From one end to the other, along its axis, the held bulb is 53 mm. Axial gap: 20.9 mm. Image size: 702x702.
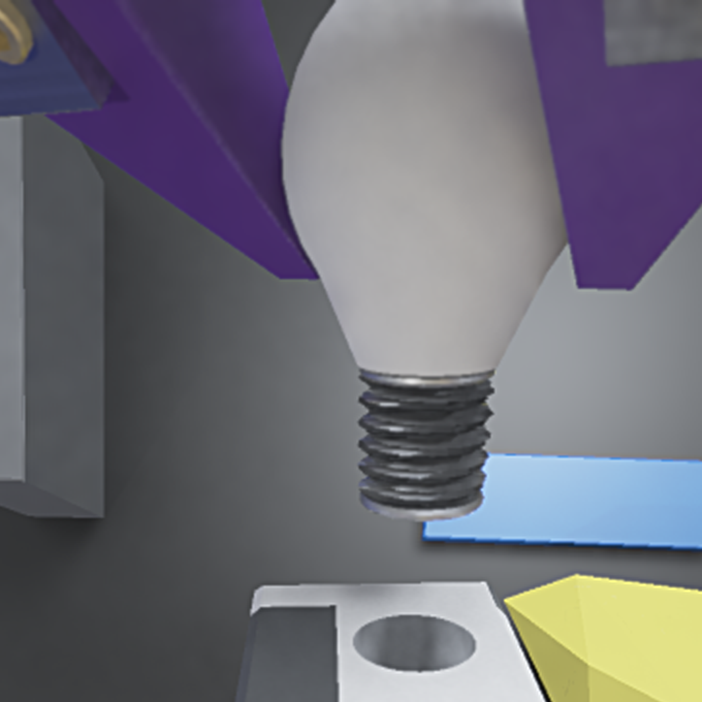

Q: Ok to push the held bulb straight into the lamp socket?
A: Yes. It's lined up and straight, so guide it straight in.
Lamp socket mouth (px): [414, 641]
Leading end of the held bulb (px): [420, 501]
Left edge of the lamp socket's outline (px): [353, 639]
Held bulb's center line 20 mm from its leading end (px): [428, 336]
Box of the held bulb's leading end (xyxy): [363, 484, 479, 521]
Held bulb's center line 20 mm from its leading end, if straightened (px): [428, 336]
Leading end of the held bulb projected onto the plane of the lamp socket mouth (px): [414, 641]
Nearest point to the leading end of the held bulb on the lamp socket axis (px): [420, 501]
